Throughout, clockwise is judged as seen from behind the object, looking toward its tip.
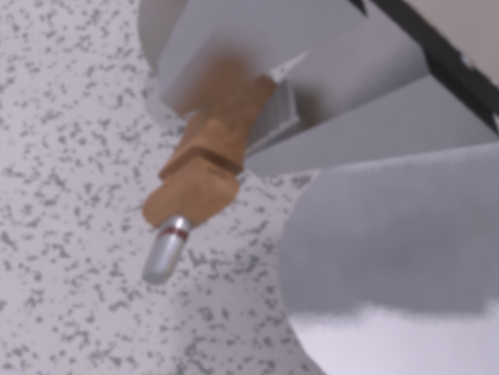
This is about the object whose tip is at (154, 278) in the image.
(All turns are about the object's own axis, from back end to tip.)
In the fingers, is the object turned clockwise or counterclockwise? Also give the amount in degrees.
20° clockwise
